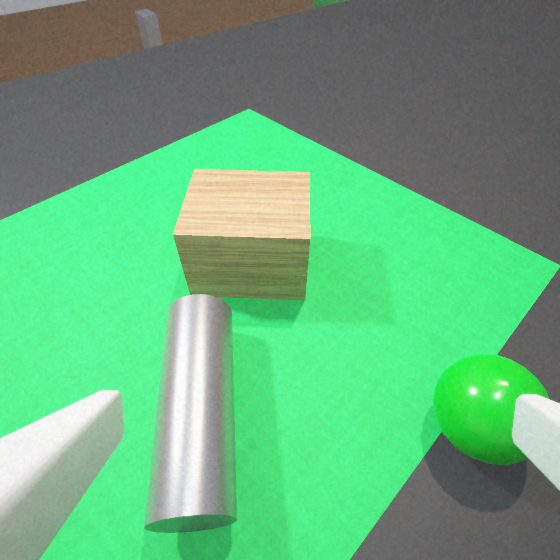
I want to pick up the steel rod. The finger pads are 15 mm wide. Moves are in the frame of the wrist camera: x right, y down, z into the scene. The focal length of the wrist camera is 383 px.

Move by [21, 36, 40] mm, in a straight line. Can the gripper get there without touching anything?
No.

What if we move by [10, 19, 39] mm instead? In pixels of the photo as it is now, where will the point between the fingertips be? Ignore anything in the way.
[333, 428]
